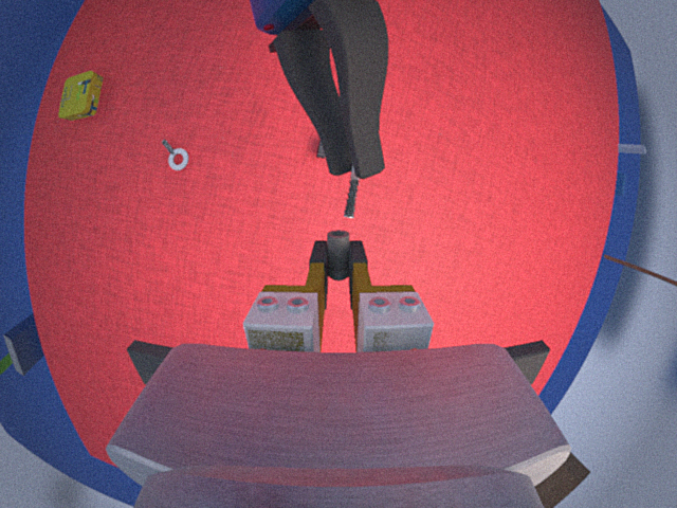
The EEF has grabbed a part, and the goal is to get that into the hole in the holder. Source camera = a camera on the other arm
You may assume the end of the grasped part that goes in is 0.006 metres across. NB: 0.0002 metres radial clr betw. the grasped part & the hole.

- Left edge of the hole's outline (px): (331, 233)

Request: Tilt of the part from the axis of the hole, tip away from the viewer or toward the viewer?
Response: Toward
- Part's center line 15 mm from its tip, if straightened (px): (348, 186)
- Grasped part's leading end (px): (348, 217)
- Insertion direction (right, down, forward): [0.01, 0.90, 0.43]
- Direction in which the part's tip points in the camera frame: [-0.17, 0.95, 0.25]
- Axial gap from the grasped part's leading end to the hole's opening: 7.9 mm
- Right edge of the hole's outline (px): (344, 233)

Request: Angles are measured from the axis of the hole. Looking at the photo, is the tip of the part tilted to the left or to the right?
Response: To the left.

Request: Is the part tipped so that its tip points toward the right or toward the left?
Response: Its tip points toward the left.
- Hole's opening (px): (338, 233)
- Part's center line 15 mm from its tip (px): (353, 186)

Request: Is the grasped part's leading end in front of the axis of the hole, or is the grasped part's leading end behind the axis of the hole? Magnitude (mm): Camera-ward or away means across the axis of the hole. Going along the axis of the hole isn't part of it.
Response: Behind, 1.9 mm
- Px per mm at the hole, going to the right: 2.0
